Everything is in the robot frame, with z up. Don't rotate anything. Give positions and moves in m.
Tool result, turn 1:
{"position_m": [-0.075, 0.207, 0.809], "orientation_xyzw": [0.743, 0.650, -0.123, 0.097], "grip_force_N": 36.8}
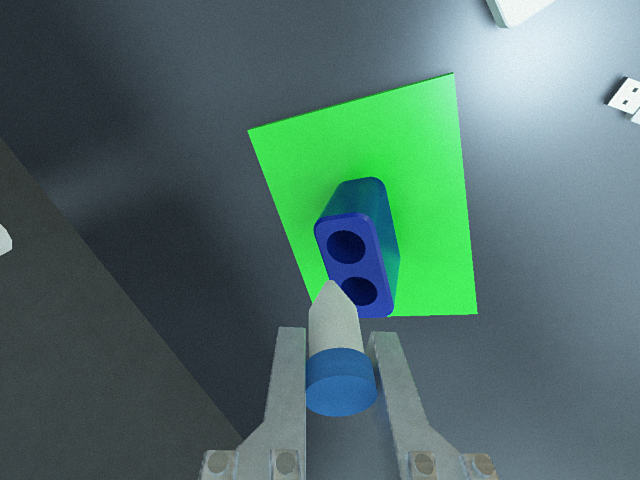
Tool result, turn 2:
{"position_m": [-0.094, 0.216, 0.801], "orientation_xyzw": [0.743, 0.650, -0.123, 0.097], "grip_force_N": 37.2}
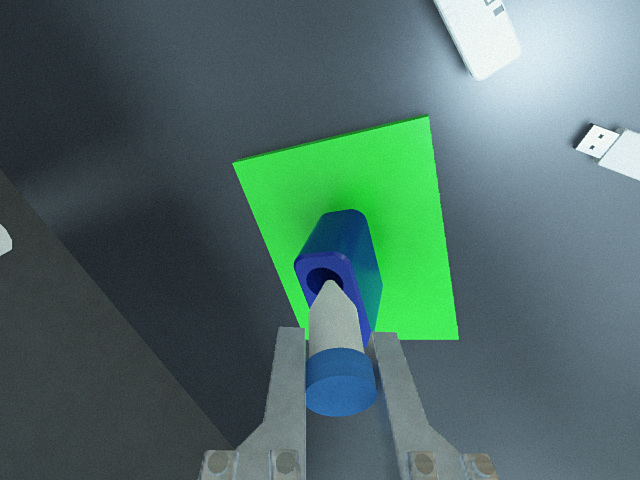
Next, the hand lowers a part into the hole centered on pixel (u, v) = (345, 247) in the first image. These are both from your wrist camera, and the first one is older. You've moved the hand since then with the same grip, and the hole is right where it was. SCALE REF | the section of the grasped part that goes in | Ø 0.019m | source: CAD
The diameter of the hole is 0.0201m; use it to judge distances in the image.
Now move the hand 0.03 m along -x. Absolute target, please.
[-0.124, 0.216, 0.801]
